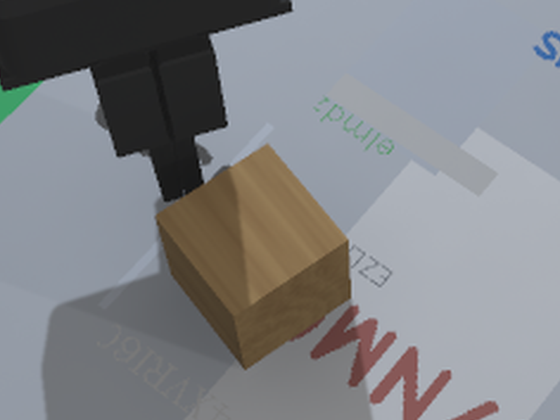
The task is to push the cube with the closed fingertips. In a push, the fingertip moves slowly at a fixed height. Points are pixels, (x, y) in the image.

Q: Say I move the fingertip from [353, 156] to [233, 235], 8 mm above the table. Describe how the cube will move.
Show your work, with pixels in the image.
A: In the image, it goes mostly left.
The center of mass is at [256, 258]. Projected to the push's height, it's at [259, 276].
The push's line passes above the center of mass.
Pushing left, above the center of mass, turns it counterclockwise.
Answer: It slides, and turns counterclockwise by about 40° (seen from above).
